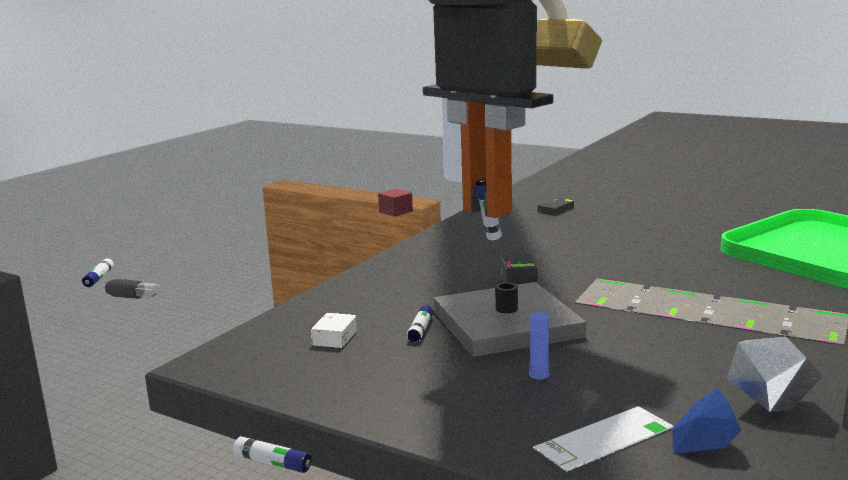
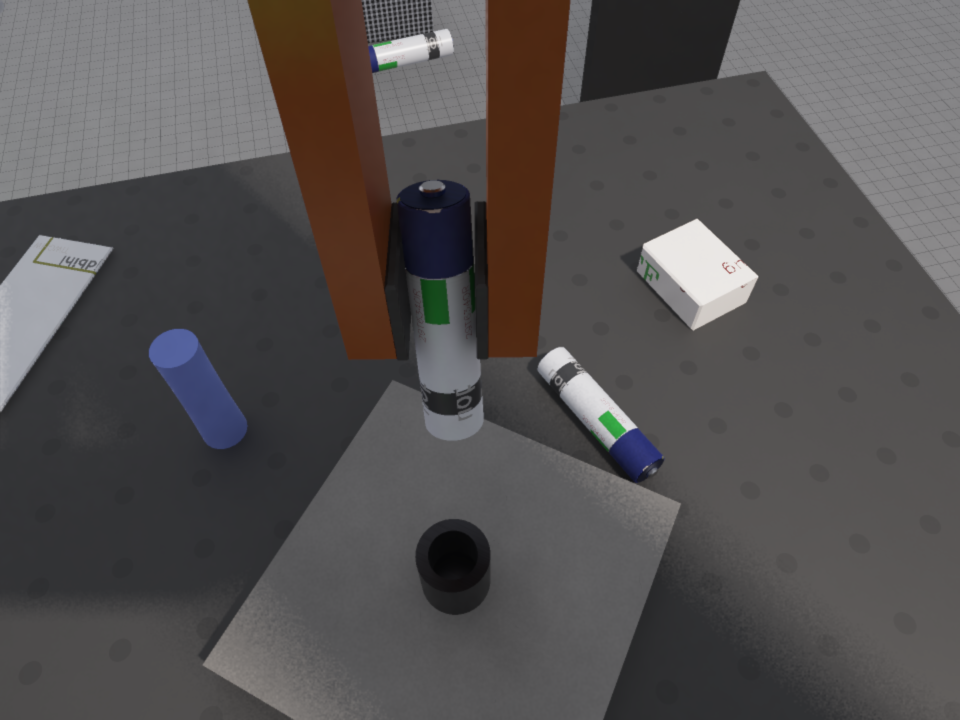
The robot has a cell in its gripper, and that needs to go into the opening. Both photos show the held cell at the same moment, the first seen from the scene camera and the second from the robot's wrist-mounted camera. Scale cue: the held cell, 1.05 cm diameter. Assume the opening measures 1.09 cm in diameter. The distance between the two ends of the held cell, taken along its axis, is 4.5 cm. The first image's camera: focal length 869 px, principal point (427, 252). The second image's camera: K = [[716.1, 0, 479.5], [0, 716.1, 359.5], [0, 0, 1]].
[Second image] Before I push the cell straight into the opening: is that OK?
No. Swing the cell's top 18° nearer to the camera, pivoting on its lower end. Shift the cell 3 mm to the left and 10 mm nearer to the camera. Then slide it straight in.
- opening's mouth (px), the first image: (506, 286)
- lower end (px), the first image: (494, 236)
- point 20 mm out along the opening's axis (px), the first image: (506, 259)
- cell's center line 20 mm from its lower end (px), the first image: (489, 212)
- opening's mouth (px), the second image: (452, 554)
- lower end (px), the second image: (454, 421)
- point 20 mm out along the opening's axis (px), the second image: (448, 520)
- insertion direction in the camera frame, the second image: [0.01, 0.56, 0.83]
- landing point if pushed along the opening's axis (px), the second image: (461, 508)
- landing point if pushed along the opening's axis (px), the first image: (494, 289)
